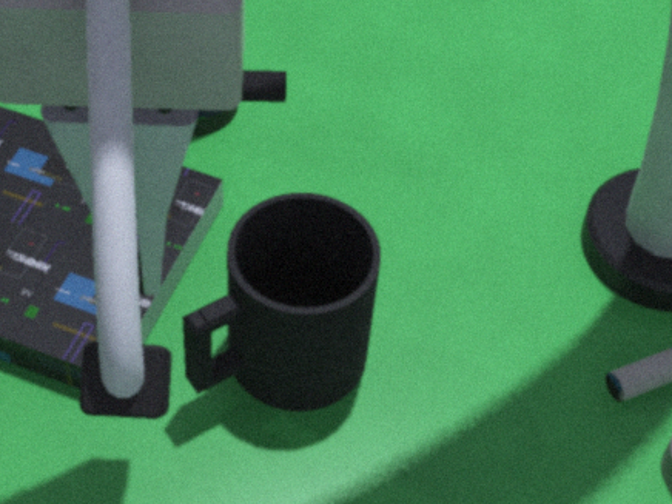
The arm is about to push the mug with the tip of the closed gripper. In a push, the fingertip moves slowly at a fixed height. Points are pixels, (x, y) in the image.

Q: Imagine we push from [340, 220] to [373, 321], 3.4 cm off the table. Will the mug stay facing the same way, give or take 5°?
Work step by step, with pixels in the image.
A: In the image, it goes mostly down.
The center of mass is at [289, 315].
The push's line passes right of the center of mass.
Pushing down, right of the center of mass, turns it clockwise.
Answer: No.
